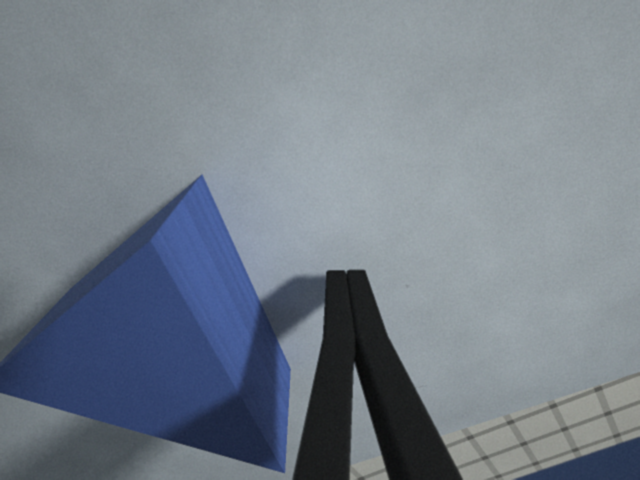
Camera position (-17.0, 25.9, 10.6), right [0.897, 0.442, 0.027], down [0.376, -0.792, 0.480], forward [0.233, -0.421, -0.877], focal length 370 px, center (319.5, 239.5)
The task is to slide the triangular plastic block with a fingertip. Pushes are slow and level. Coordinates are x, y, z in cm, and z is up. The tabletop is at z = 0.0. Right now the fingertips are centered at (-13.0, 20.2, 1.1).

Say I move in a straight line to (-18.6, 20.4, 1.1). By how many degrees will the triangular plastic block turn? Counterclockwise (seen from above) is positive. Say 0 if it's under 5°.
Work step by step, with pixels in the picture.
The push goes from (345, 284) to (169, 209).
In the picture, it goes mostly left.
The center of mass is at (174, 327). Projected to the push's height, it's at (183, 306).
The push's line passes above the center of mass.
Pushing left, above the center of mass, turns it counterclockwise.
Answer: 27
